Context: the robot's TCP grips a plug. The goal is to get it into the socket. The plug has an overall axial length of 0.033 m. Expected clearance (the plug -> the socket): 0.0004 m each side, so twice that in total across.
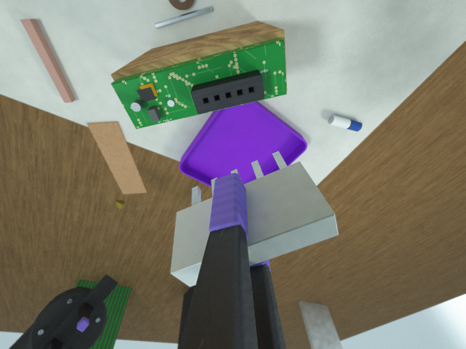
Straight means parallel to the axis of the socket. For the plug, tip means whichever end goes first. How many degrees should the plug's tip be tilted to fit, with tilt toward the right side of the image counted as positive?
4°
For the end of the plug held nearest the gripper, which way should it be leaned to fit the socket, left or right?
left
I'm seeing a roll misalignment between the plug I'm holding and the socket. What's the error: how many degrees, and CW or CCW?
11° CCW
